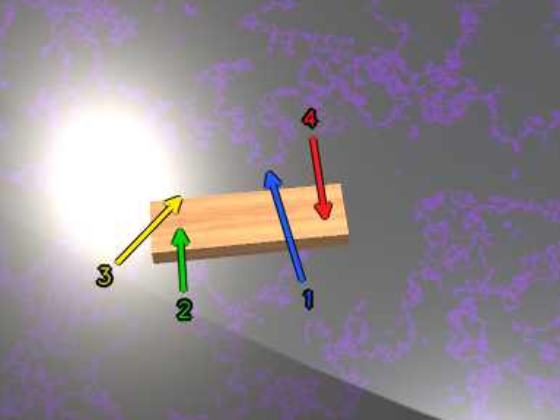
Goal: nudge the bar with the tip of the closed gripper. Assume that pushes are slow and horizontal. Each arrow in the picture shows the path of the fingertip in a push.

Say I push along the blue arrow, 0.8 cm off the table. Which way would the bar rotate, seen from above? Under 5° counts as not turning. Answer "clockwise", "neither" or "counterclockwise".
counterclockwise
